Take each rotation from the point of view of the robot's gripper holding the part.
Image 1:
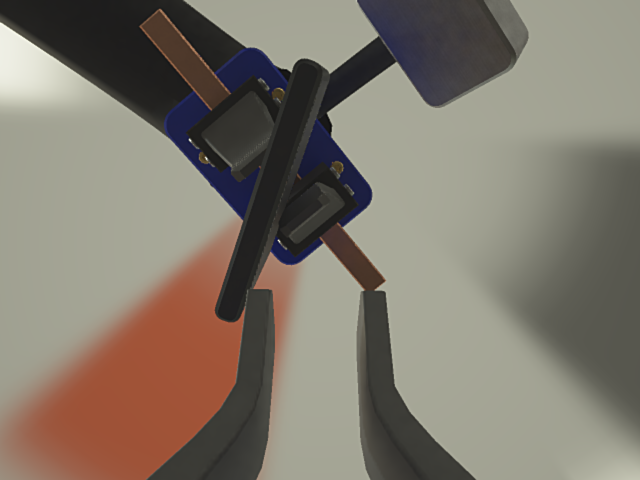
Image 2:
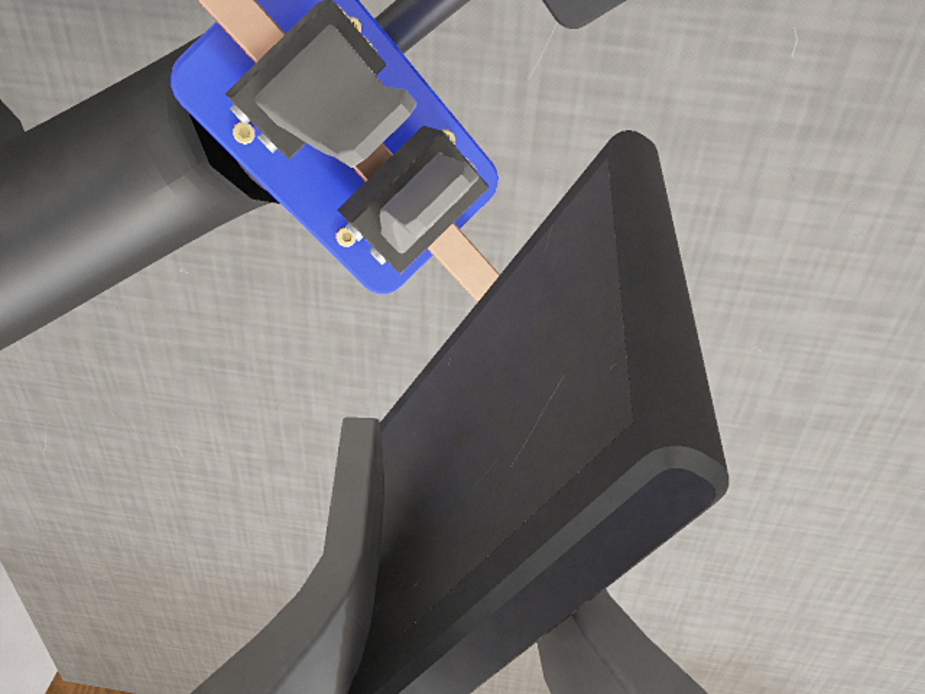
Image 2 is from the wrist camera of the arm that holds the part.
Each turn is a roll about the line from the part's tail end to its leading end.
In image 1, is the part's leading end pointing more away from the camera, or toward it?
toward
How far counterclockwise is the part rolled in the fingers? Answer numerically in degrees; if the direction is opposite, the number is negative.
-32
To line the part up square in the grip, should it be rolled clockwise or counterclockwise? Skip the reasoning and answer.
counterclockwise
